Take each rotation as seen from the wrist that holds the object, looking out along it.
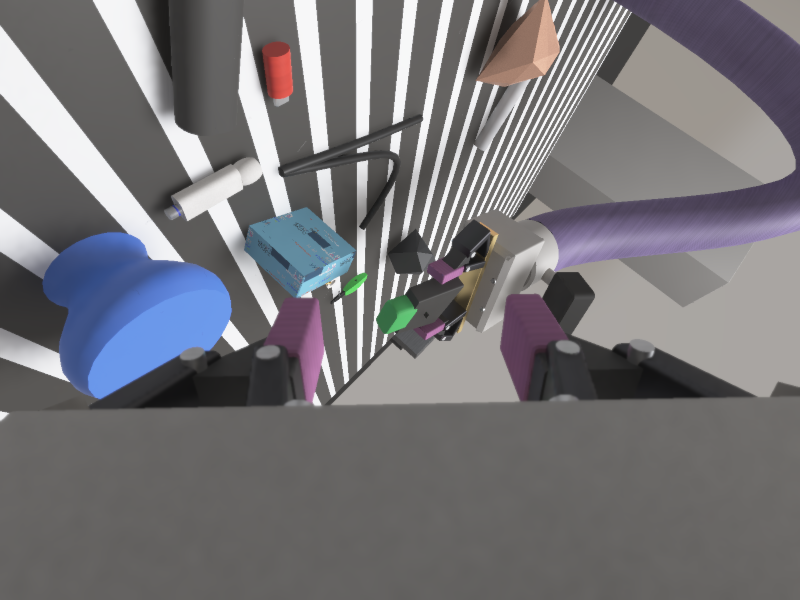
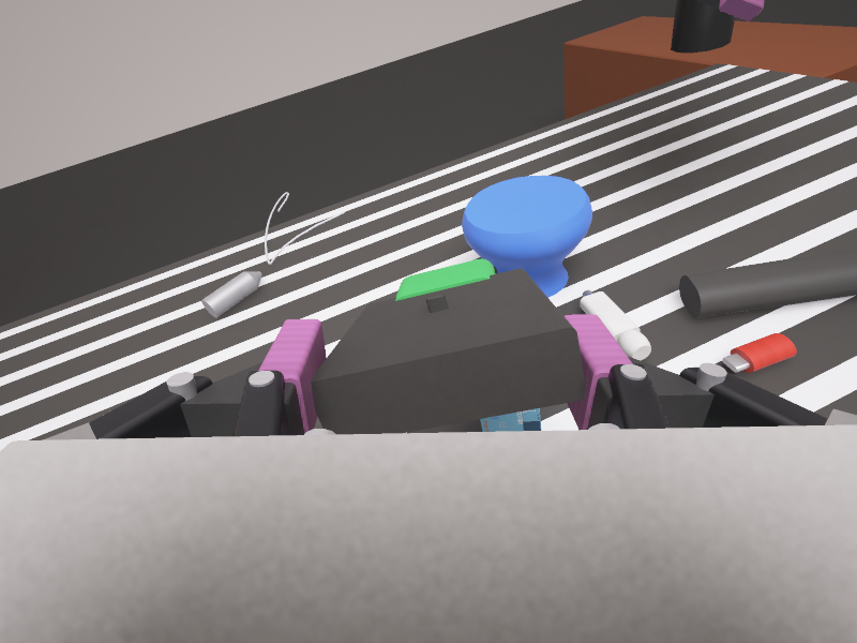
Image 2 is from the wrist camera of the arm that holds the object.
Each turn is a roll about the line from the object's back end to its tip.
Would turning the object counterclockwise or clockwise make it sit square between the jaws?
Clockwise
